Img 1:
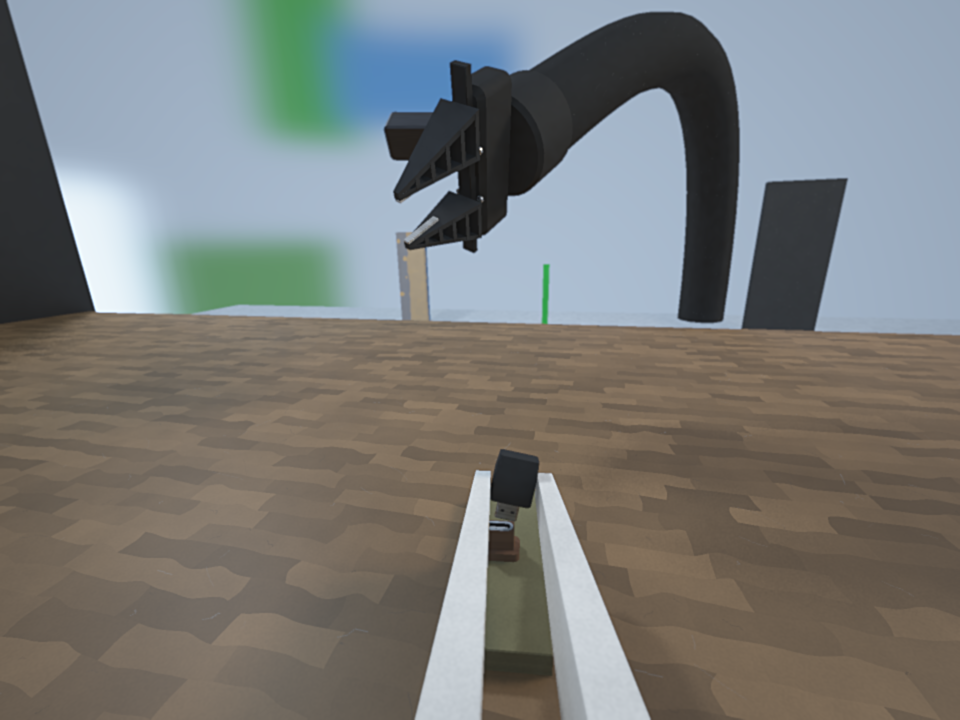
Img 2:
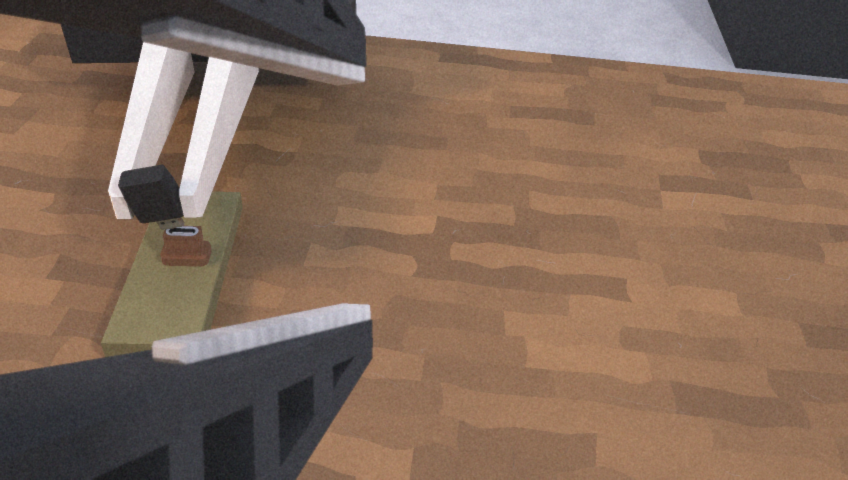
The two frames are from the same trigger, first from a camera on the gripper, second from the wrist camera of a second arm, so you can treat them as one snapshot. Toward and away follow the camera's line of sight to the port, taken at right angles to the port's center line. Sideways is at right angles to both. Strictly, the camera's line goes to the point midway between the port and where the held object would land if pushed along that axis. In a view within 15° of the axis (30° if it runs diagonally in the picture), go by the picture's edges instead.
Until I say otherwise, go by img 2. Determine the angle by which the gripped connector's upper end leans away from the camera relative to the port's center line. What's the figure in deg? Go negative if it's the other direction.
-6
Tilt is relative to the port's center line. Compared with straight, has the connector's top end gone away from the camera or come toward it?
Toward
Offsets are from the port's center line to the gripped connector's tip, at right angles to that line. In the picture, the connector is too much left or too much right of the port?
Too much left
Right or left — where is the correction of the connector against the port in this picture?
Right
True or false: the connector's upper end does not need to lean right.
false
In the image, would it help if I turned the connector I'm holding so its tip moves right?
No
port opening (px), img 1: (498, 525)
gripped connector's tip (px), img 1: (505, 518)
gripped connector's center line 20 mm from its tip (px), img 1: (517, 466)
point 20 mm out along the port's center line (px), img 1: (498, 477)
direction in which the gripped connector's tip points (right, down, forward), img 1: [-0.20, 0.97, 0.11]
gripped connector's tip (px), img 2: (172, 226)
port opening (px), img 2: (182, 231)
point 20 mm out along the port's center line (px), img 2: (172, 182)
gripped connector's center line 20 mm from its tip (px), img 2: (146, 184)
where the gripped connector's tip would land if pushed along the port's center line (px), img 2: (174, 232)
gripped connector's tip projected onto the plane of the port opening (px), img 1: (505, 524)
